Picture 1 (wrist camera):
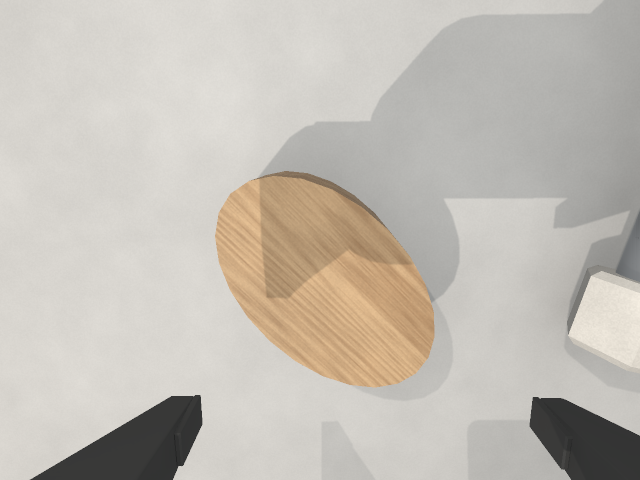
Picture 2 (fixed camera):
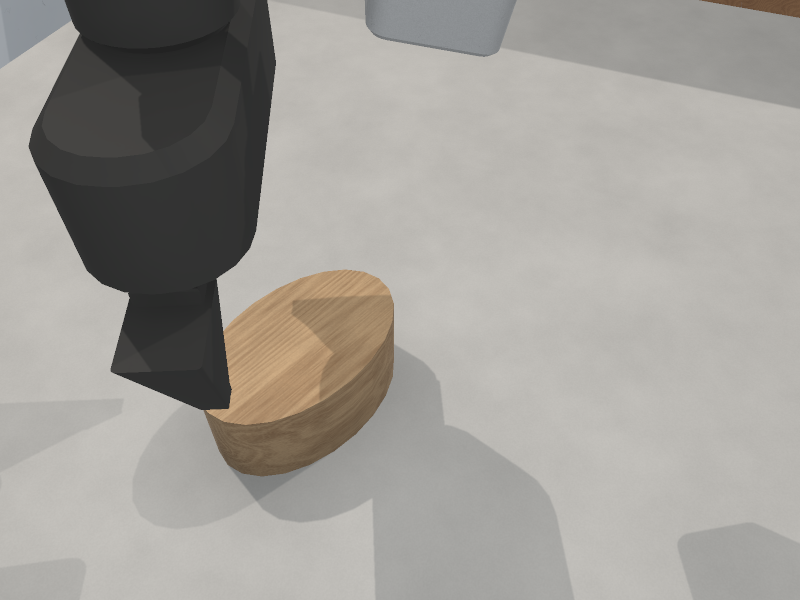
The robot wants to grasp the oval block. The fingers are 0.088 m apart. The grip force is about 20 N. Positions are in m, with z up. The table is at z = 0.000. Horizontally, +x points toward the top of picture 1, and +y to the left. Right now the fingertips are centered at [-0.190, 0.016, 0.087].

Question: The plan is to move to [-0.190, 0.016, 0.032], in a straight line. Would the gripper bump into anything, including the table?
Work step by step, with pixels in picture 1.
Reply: Path of the gripper's tip: [364, 410] to [352, 325]
Height above the table: 0.087 m to 0.032 m
Nothing is in the way.
Answer: No.

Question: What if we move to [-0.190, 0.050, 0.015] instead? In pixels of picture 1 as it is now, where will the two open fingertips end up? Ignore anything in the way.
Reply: [175, 308] and [373, 309]

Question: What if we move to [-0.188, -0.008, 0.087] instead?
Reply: [293, 403] and [624, 405]

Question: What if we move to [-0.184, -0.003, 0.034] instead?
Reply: [290, 314] and [515, 314]

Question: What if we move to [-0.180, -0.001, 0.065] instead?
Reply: [274, 340] and [554, 341]

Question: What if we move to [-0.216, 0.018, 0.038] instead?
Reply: [239, 393] and [460, 395]
